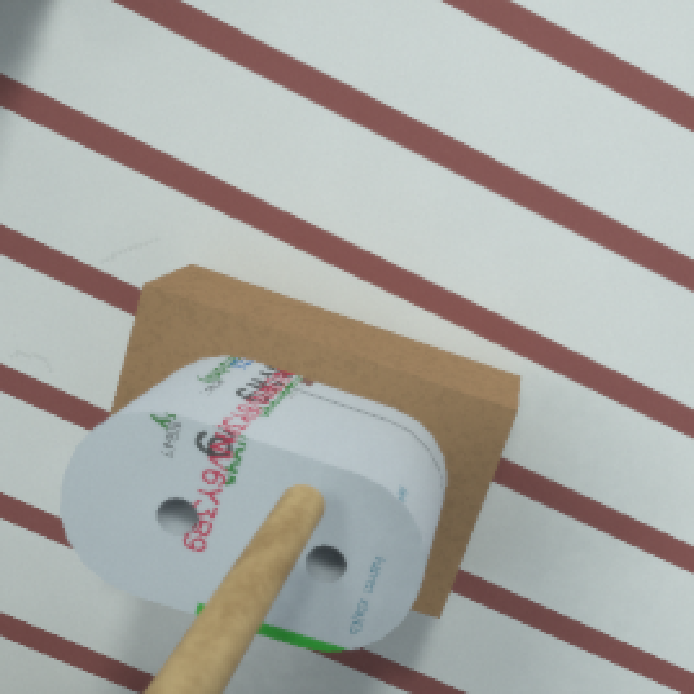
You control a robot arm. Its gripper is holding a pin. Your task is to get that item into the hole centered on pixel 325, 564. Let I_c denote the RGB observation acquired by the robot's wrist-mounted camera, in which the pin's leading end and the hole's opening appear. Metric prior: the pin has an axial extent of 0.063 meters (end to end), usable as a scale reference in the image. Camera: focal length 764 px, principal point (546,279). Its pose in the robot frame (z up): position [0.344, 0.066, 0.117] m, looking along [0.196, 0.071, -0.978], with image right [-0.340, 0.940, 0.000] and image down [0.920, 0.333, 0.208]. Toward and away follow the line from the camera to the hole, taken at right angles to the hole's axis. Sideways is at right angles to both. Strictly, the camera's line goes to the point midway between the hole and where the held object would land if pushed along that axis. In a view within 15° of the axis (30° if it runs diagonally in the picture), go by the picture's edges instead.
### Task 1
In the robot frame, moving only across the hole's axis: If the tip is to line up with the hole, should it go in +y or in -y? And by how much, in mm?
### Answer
+y, 3 mm

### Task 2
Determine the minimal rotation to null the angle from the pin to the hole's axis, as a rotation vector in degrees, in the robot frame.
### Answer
[0, 0, 0]

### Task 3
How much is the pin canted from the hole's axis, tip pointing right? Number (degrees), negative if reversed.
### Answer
0

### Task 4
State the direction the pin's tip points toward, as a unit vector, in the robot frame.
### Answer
[0.00, 0.00, -1.00]

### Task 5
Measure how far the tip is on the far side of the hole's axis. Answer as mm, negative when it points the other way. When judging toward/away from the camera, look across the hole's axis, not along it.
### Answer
-12

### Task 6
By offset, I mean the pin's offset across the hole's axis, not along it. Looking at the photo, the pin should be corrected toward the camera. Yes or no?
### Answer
No

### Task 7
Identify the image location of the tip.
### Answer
(303,503)

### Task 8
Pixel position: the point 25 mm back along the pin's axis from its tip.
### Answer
(194,677)

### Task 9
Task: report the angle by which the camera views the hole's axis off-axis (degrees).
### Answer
35 degrees

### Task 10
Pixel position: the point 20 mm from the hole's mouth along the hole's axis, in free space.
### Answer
(265,687)

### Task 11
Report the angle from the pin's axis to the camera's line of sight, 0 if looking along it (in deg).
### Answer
33 degrees

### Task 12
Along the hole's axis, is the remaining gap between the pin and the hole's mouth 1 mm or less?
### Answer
No

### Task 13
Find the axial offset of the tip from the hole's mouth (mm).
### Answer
10 mm

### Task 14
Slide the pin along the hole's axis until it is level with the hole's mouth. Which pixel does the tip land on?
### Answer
(329,462)

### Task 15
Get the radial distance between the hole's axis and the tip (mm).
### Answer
13 mm
